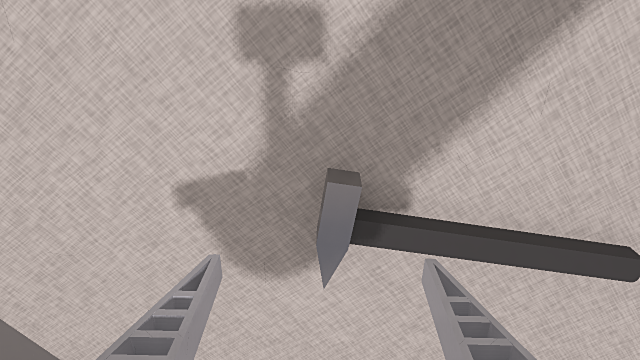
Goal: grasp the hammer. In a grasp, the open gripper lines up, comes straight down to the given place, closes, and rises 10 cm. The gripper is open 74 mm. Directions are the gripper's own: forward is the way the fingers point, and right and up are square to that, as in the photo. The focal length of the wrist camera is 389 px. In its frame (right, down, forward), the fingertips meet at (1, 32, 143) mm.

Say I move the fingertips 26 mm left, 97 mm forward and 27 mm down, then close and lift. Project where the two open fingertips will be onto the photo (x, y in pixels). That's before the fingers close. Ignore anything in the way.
(222, 201) and (341, 203)

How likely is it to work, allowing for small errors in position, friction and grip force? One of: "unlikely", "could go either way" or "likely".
unlikely
